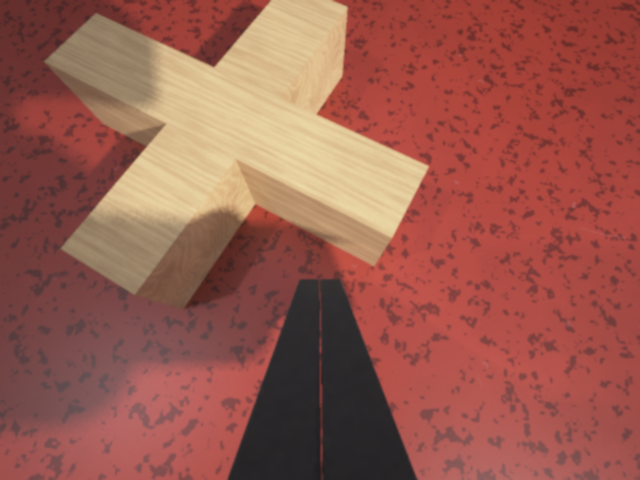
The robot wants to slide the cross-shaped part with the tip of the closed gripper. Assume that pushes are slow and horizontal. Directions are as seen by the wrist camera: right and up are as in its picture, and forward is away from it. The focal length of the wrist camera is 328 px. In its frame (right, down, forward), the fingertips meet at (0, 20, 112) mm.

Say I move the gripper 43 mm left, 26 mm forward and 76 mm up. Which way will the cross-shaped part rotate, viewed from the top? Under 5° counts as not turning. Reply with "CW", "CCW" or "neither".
neither

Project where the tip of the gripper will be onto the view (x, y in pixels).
(217, 106)

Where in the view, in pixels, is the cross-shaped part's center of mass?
(236, 140)
